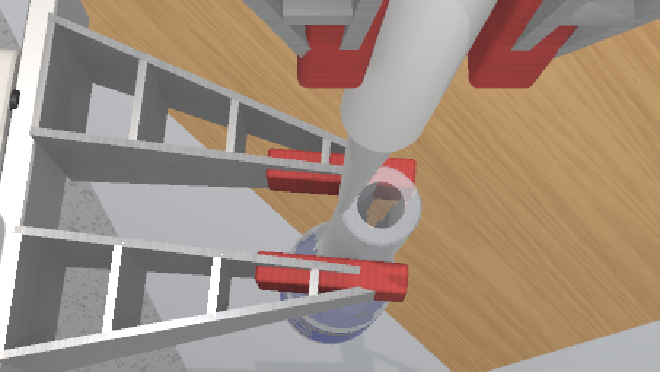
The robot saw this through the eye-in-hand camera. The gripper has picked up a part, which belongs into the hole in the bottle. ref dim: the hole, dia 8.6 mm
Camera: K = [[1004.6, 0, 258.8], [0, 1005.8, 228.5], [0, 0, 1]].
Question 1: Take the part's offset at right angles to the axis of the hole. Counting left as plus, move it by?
-9.4 mm
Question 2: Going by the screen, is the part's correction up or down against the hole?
The correction is up on the screen.
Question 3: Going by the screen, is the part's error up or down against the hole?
The error is down on the screen.
